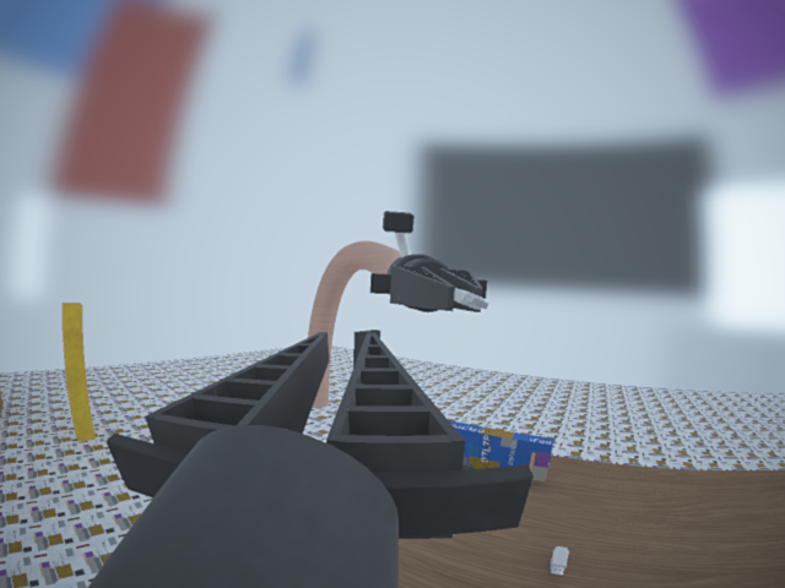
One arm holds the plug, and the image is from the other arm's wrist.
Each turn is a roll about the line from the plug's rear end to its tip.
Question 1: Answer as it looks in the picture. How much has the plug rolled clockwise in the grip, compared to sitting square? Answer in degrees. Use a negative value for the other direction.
19
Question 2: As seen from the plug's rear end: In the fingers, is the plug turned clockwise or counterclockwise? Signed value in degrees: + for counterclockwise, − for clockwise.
19
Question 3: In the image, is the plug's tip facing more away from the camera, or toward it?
toward
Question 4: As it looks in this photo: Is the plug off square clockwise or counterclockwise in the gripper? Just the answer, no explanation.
clockwise
